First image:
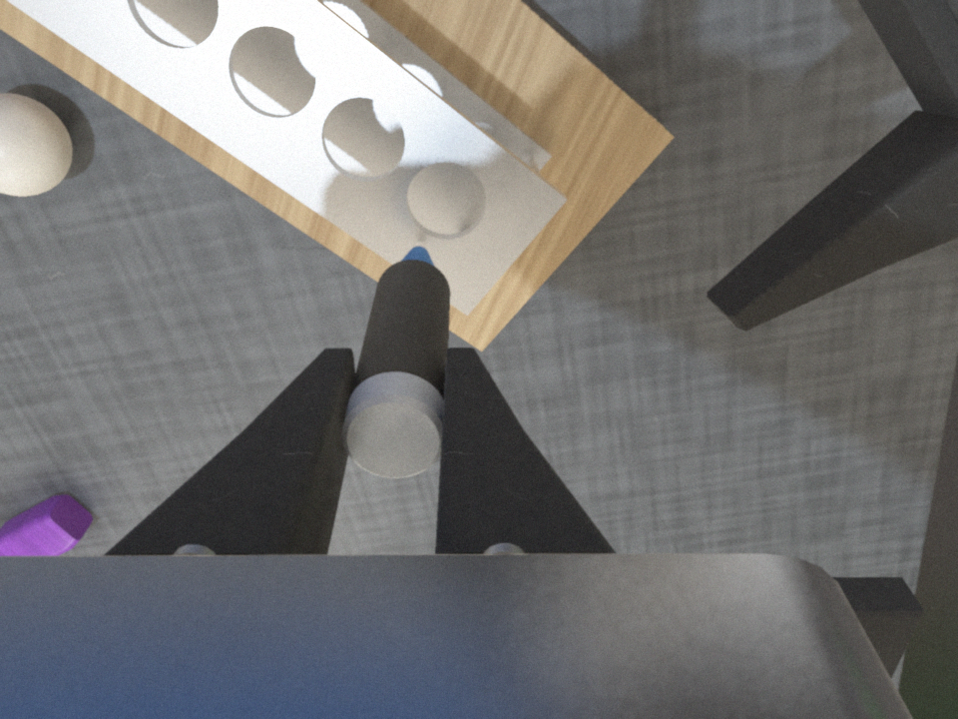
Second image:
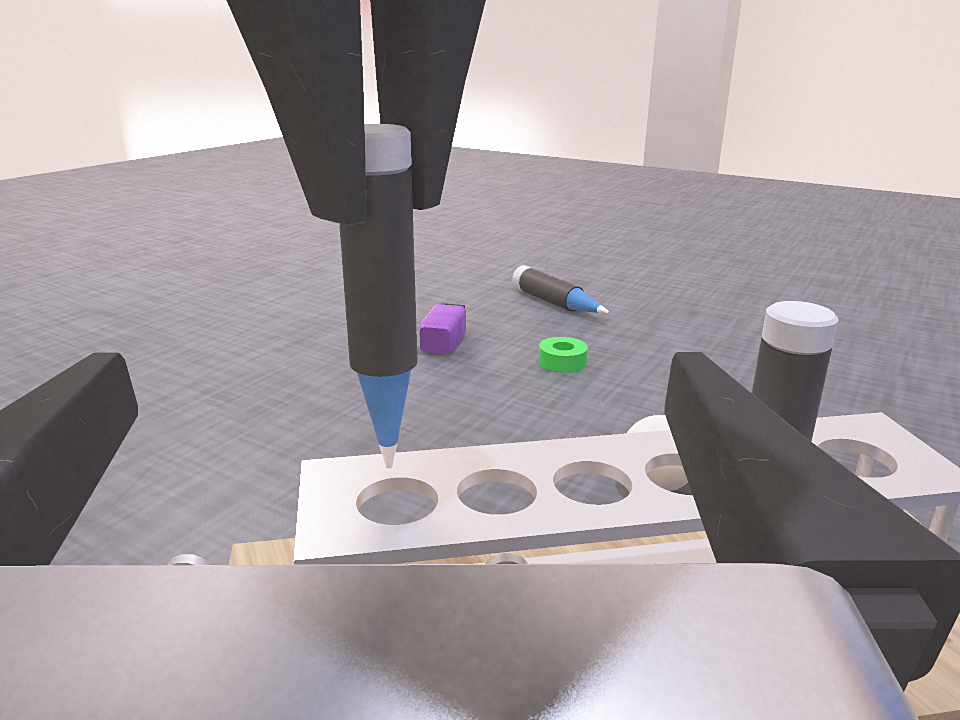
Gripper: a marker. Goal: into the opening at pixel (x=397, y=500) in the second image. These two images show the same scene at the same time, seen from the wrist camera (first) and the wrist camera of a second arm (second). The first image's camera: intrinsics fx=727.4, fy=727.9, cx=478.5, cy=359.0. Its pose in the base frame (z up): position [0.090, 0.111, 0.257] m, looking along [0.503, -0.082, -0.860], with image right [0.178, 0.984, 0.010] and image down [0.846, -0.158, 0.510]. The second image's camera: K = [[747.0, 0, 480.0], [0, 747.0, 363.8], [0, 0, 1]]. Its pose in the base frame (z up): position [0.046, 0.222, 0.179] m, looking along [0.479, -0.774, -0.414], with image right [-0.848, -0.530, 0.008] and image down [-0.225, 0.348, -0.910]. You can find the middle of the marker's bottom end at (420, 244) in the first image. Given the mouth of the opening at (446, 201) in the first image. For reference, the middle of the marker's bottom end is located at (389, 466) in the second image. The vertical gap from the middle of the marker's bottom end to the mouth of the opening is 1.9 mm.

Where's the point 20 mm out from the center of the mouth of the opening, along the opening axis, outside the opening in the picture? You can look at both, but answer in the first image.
(444, 227)
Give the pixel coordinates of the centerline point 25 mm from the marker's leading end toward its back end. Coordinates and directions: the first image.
(415, 280)
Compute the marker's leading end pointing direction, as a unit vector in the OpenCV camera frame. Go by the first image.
[-0.02, -0.50, 0.86]
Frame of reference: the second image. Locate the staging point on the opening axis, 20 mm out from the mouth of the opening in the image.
(394, 434)
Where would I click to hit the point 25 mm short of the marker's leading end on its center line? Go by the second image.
(385, 387)
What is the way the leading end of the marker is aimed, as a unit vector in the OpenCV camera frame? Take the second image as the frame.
[-0.01, 0.91, 0.42]
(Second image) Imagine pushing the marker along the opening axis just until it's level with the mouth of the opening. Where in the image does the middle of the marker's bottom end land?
(389, 472)
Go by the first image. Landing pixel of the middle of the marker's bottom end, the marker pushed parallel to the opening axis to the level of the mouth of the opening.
(420, 241)
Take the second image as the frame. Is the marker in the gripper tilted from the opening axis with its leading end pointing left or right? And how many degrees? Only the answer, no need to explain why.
0°
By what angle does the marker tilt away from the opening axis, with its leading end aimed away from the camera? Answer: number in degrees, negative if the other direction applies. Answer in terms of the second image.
+1
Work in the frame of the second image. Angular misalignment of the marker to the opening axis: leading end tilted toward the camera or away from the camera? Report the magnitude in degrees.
away, 1°
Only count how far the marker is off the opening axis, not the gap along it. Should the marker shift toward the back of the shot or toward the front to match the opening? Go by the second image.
Toward the front
